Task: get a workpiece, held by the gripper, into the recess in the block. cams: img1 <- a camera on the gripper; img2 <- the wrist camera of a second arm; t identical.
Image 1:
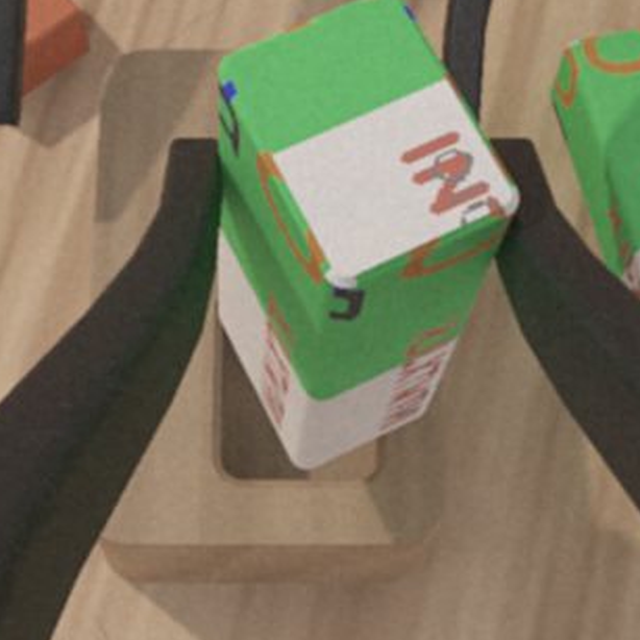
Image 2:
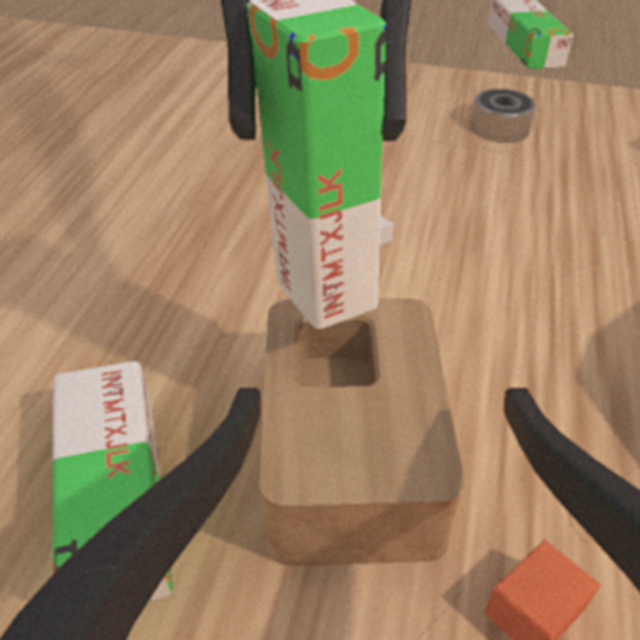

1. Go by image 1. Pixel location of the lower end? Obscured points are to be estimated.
(321, 358)
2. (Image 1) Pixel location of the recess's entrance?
(299, 381)
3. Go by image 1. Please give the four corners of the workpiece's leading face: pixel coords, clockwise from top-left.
(220, 308), (340, 253), (424, 408), (301, 468)
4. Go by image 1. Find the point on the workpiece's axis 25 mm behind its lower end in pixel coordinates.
(334, 294)
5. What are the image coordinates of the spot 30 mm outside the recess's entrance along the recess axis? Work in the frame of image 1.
(302, 309)
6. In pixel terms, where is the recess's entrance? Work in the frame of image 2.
(335, 349)
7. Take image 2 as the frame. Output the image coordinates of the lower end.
(326, 294)
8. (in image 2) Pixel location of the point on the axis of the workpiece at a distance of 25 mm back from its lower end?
(322, 213)
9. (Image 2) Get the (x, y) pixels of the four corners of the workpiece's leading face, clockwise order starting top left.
(278, 281), (334, 262), (376, 308), (317, 330)
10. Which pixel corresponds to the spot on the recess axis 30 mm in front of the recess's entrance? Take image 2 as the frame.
(336, 264)
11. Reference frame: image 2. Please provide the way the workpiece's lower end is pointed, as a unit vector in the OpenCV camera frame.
[0.00, 0.68, 0.73]
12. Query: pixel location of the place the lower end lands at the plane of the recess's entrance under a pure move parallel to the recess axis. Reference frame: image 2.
(326, 343)
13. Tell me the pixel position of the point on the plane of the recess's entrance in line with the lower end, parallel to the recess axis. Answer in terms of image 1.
(317, 398)
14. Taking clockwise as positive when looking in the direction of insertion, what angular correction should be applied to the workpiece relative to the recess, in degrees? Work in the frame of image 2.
27°
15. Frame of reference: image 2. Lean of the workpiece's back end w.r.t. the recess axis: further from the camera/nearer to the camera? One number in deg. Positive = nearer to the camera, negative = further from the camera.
-1
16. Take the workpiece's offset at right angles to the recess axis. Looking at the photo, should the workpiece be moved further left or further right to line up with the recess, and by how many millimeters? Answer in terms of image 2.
Further right, 2.7 mm
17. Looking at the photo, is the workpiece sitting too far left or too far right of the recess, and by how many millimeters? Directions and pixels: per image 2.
Too far left, 2.7 mm
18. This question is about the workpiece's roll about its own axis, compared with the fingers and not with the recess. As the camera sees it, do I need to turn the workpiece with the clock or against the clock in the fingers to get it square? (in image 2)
with
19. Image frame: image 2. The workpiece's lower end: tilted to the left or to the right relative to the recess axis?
Right
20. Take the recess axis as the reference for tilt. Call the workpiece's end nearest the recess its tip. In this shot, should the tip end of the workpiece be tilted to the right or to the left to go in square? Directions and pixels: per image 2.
It should be tilted to the left.
